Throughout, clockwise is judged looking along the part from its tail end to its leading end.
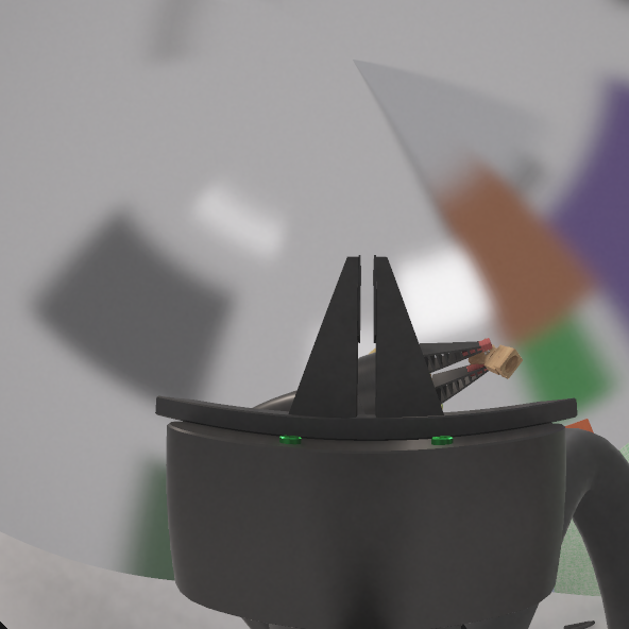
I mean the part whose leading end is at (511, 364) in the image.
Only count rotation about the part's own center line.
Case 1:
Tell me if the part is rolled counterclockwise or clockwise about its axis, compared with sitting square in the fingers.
clockwise

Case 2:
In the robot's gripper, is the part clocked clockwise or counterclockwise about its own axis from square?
clockwise
